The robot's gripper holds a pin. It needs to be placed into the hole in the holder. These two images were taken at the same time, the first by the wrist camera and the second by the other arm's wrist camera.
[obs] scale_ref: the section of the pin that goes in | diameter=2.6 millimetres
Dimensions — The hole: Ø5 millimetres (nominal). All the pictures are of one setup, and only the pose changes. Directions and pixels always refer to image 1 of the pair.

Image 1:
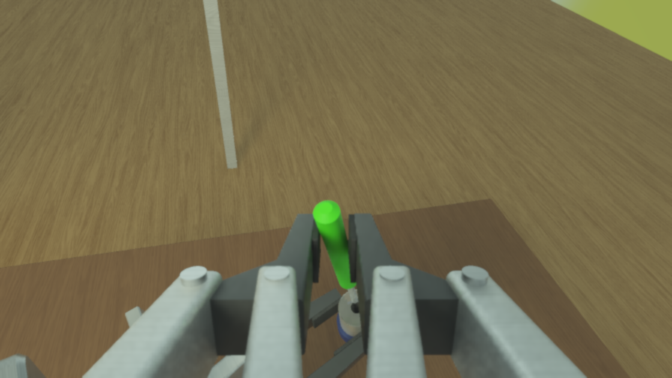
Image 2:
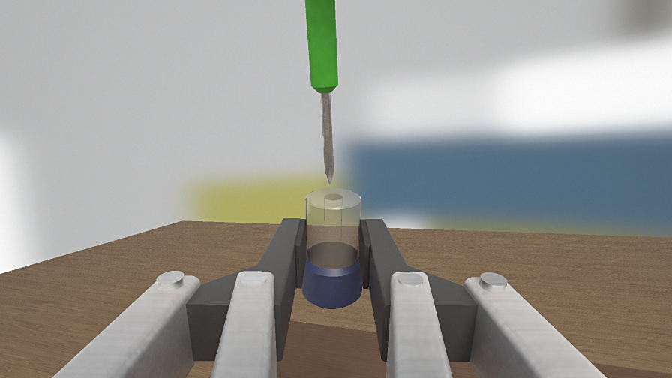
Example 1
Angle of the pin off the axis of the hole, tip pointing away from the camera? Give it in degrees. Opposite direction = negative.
0
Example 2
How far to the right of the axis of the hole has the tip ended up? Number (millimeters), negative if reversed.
-1
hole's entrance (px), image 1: (356, 307)
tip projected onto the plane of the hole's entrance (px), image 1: (355, 305)

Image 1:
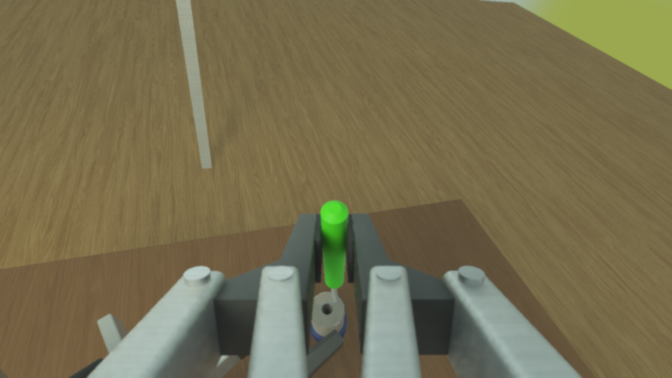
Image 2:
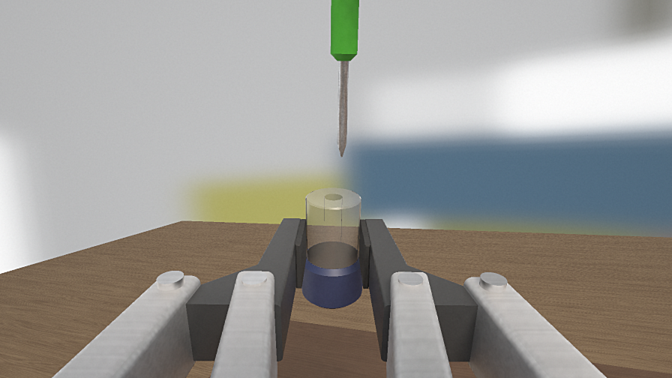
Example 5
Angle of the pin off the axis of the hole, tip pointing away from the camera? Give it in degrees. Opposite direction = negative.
0
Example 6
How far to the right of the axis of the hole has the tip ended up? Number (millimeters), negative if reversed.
3
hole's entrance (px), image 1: (327, 309)
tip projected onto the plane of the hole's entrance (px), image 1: (334, 309)

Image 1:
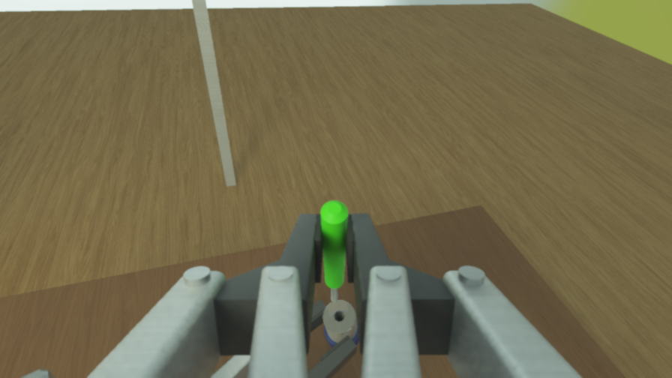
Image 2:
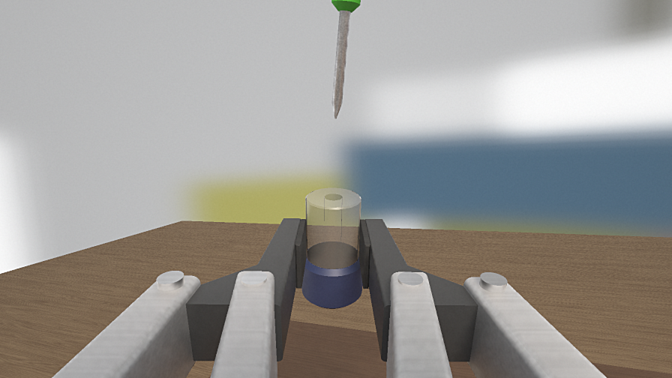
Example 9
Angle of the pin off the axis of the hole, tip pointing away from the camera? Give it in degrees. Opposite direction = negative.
3
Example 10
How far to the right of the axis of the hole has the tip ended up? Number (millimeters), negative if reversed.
-1
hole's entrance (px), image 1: (339, 316)
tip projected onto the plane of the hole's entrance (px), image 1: (338, 317)
